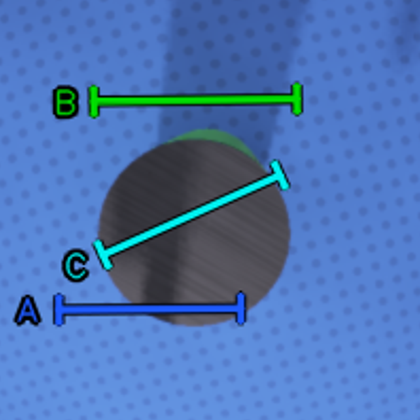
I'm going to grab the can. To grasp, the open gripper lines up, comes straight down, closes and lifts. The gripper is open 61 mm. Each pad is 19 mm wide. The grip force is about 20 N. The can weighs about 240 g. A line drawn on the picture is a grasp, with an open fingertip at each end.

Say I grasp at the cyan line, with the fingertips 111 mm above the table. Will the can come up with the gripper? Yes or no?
Yes
